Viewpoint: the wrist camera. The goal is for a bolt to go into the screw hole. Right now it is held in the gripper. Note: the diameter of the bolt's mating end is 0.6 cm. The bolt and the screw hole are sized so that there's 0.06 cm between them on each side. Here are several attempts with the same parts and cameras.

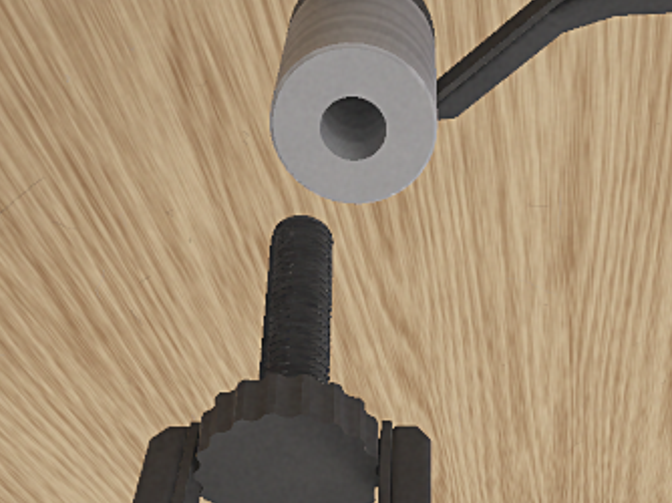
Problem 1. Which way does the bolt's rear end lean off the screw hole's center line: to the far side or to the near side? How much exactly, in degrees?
far side, 5.8°
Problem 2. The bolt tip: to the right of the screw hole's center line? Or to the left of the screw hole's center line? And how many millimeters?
left, 4 mm
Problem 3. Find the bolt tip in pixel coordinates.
[302, 239]

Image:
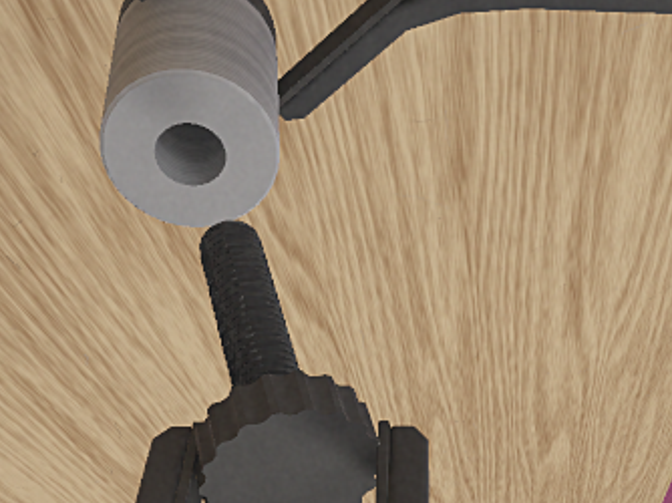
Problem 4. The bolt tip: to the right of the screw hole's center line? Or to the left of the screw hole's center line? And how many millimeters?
right, 4 mm
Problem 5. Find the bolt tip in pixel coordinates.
[229, 245]

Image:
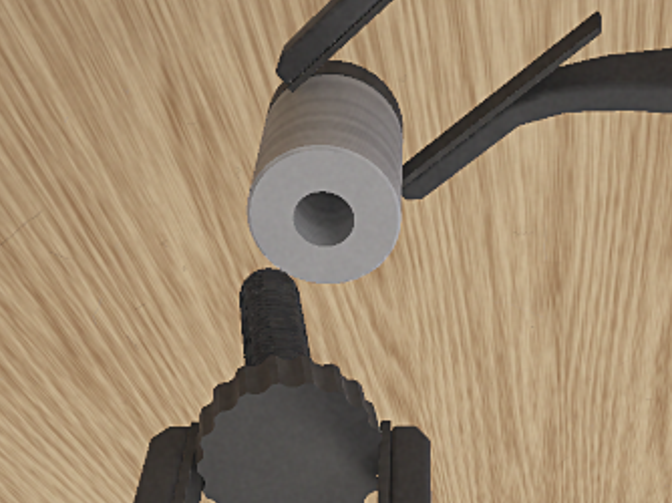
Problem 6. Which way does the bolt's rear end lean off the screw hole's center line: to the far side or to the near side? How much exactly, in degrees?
near side, 9.5°
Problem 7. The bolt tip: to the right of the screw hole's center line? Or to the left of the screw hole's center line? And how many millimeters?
left, 5 mm
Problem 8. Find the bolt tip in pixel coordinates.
[269, 294]

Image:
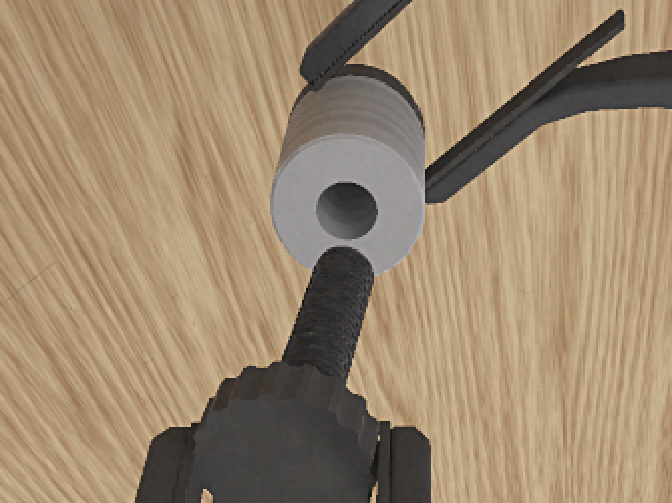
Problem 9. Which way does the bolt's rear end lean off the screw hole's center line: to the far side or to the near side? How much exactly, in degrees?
far side, 3.1°
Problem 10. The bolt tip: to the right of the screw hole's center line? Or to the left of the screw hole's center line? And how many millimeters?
right, 1 mm
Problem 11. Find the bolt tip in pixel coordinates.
[344, 272]

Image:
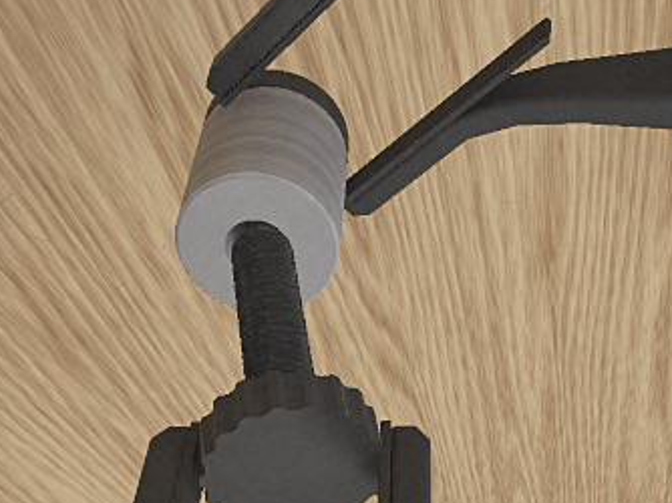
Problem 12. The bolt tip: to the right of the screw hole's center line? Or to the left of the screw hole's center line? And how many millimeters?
0 mm
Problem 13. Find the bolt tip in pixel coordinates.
[261, 251]

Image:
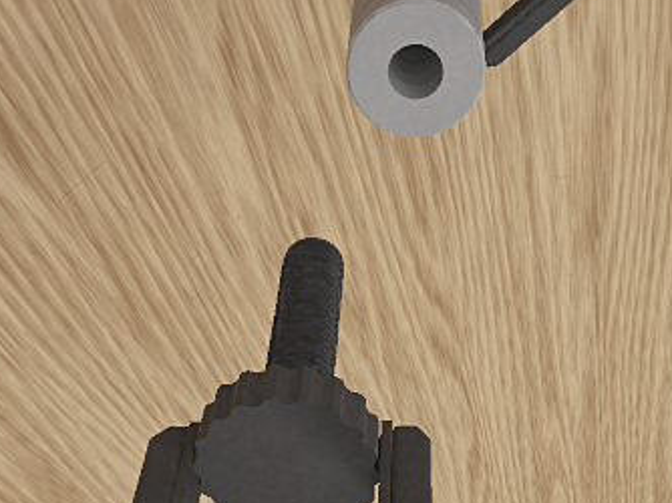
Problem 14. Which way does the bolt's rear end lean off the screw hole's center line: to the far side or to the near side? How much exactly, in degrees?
0.0°
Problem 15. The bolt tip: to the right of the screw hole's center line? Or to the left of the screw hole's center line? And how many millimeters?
left, 10 mm
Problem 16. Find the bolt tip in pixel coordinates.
[314, 262]

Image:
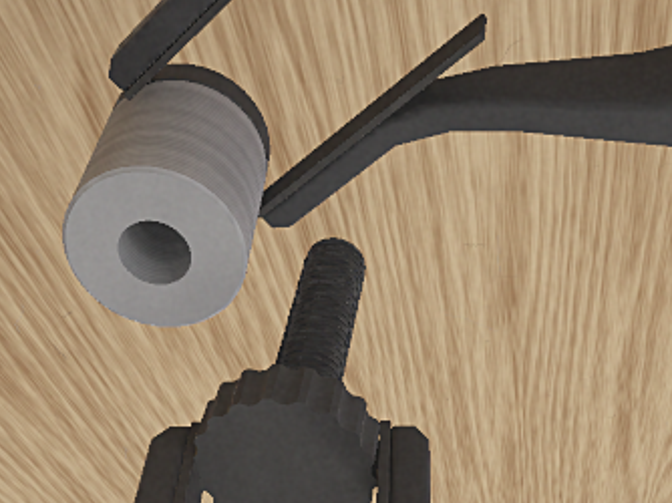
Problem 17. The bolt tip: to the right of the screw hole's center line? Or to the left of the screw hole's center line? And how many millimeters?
right, 17 mm
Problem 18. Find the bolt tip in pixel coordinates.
[335, 263]
